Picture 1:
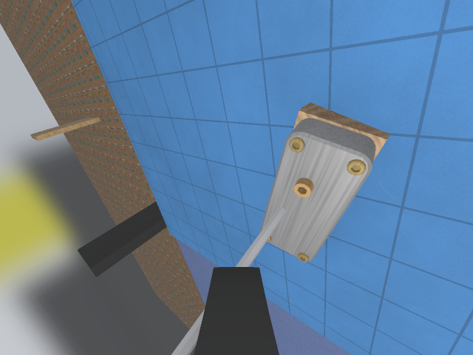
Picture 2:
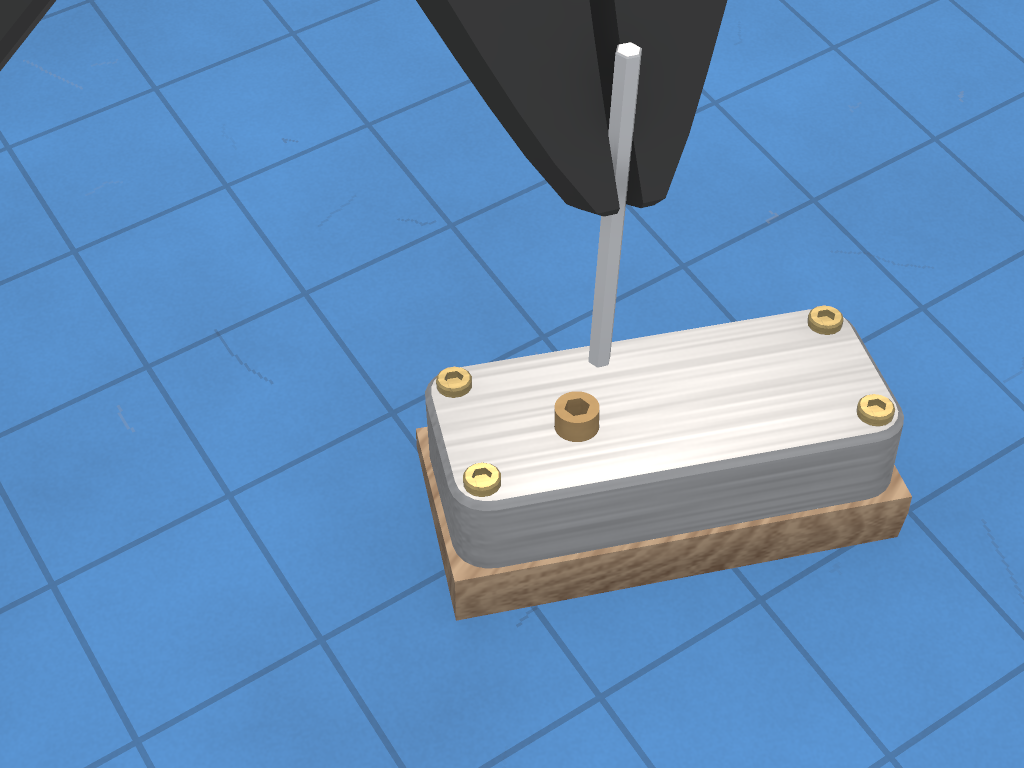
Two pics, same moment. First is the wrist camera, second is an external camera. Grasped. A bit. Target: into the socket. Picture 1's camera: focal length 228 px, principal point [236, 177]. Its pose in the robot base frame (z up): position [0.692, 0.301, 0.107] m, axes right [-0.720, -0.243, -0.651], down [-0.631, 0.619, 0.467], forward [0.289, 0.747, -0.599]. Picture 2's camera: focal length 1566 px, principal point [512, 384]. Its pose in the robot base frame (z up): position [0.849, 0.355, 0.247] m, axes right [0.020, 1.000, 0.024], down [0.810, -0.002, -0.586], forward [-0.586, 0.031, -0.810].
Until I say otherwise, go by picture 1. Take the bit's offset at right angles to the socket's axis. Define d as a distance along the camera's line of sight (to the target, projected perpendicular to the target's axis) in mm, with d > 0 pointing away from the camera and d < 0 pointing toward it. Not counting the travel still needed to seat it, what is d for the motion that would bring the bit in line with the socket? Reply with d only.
-2.9
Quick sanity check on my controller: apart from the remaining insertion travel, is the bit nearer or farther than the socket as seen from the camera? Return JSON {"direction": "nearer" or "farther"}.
{"direction": "farther"}
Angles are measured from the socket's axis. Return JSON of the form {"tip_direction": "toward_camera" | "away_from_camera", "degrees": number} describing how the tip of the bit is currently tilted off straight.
{"tip_direction": "toward_camera", "degrees": 2}
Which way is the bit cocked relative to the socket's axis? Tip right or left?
Right
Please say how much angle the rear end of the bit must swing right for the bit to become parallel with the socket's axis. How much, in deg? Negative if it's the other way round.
4
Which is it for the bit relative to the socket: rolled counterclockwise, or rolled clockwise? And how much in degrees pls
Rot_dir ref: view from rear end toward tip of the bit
Counterclockwise, 6°
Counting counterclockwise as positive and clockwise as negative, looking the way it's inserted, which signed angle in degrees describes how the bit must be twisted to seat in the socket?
-6°
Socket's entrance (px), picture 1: [302, 190]
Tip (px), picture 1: [282, 210]
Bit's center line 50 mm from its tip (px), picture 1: [203, 321]
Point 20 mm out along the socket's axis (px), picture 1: [286, 221]
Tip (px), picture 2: [599, 360]
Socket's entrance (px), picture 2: [577, 406]
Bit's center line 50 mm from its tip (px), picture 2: [622, 113]
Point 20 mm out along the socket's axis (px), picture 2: [578, 318]
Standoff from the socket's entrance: 13.5 mm
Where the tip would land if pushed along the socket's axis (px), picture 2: [597, 418]
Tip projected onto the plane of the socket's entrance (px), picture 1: [293, 191]
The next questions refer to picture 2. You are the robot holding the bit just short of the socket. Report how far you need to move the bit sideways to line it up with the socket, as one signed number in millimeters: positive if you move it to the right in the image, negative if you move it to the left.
-3.5 mm
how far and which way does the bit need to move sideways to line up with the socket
3.5 mm left
